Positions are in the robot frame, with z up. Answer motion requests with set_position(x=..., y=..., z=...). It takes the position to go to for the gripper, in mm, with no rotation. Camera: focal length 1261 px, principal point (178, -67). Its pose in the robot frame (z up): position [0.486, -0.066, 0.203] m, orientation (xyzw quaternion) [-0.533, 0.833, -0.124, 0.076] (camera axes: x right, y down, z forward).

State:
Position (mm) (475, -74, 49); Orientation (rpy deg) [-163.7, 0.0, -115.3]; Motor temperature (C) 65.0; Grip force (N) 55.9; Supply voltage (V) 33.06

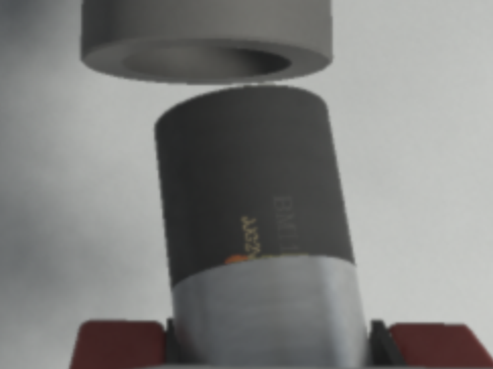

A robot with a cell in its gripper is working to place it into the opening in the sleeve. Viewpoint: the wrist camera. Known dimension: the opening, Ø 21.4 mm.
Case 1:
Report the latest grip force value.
55.9 N
